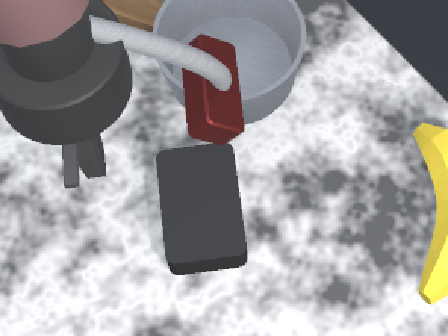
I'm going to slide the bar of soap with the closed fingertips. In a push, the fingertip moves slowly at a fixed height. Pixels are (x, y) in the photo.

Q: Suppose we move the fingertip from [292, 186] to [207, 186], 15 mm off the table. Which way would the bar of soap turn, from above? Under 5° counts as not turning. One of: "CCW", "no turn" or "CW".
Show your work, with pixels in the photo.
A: In the photo, it goes mostly left.
The center of mass is at [201, 207].
The push's line passes above the center of mass.
Pushing left, above the center of mass, turns it counterclockwise.
Answer: CCW
